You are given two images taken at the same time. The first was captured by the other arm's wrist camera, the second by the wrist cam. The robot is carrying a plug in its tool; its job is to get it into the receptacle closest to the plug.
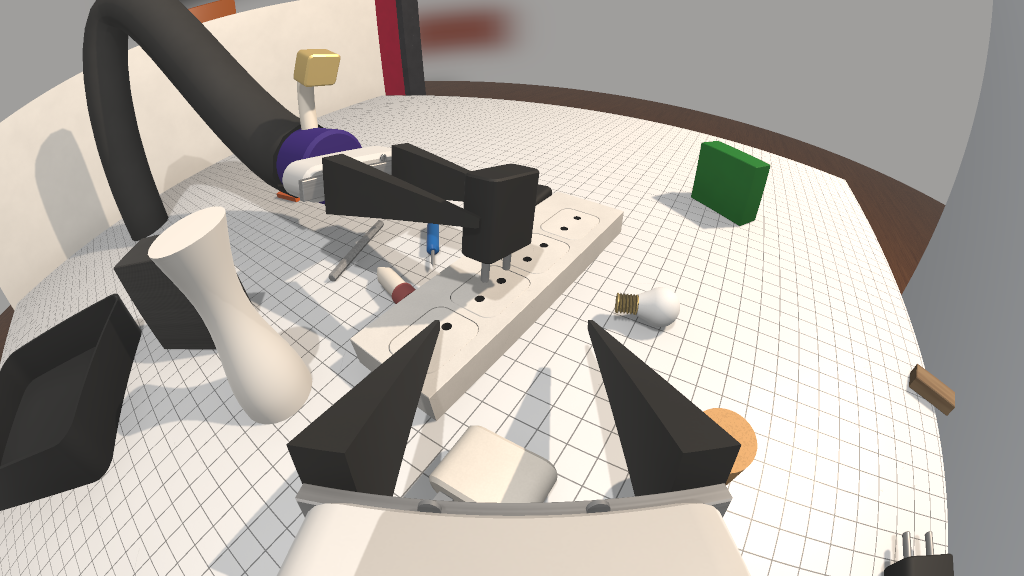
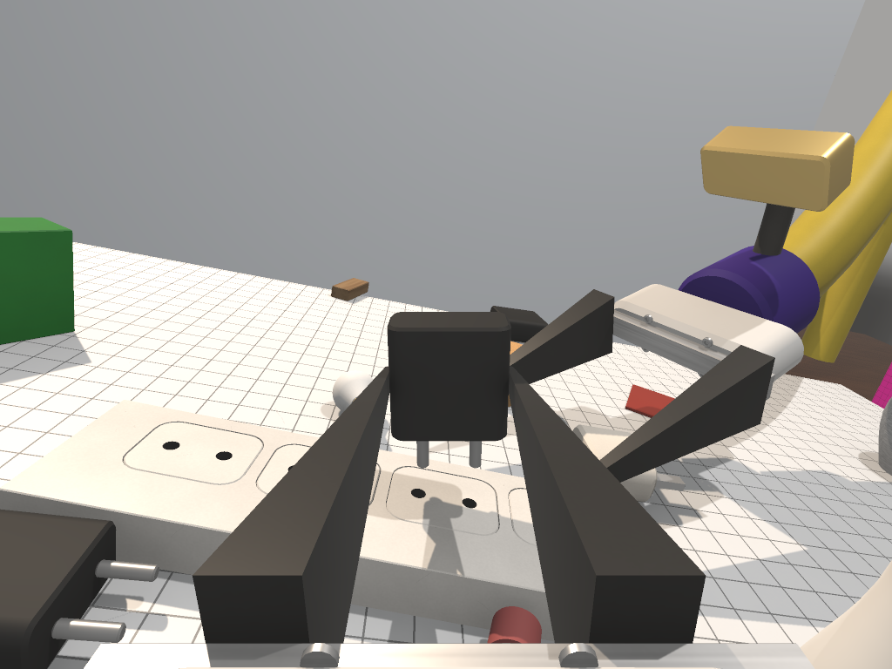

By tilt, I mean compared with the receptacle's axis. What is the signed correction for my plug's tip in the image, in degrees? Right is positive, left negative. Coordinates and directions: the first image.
7.4°
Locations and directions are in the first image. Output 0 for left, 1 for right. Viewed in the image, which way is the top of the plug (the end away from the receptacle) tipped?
1
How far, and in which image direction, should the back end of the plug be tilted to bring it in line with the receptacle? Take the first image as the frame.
7.4° to the left
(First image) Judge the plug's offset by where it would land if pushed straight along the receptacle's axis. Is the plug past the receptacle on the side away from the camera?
No
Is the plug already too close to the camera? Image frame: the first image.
Yes
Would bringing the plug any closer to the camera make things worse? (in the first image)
Yes
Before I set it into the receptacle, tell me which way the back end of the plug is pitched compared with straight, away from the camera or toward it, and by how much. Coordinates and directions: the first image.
Away from the camera by 9.1°
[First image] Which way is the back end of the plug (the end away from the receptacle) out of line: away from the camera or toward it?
Away from the camera
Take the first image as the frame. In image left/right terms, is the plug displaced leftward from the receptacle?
No
